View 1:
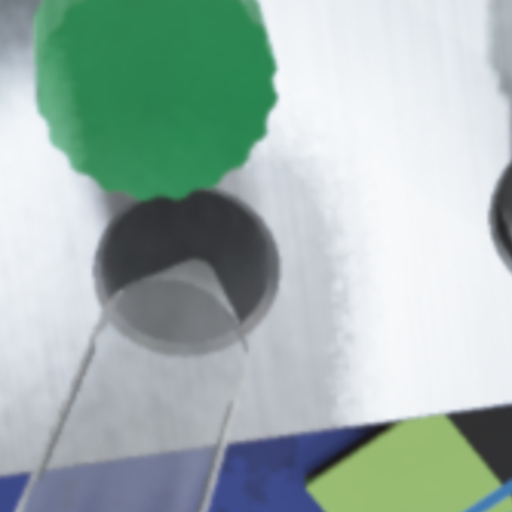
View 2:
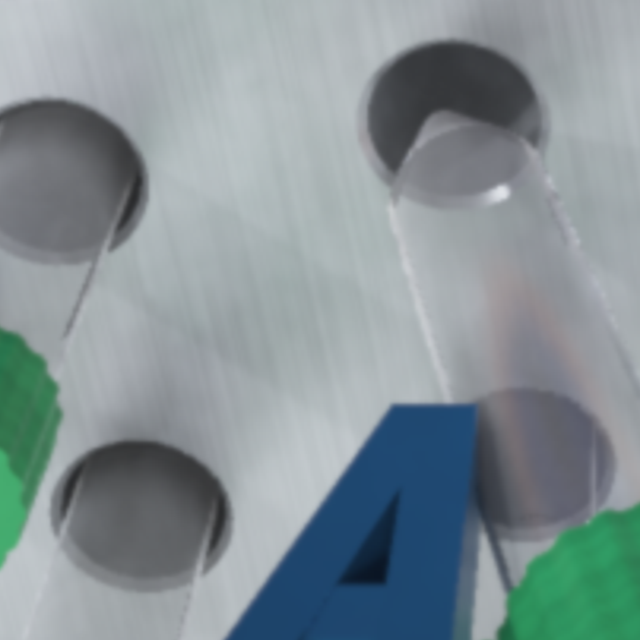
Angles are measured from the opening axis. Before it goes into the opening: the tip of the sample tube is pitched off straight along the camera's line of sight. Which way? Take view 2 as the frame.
Away from the lens

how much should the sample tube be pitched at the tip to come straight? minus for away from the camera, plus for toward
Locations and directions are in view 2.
+4°

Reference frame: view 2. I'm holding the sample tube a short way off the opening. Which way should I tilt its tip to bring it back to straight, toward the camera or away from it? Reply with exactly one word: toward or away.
toward

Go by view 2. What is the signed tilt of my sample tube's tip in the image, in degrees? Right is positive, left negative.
-15°

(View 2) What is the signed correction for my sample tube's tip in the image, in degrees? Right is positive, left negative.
15°

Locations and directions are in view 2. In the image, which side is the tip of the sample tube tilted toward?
Left

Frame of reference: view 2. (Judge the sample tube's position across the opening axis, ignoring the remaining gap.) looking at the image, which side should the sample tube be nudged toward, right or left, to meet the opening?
right

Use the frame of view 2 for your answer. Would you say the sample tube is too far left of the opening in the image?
Yes

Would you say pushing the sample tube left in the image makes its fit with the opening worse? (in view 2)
Yes
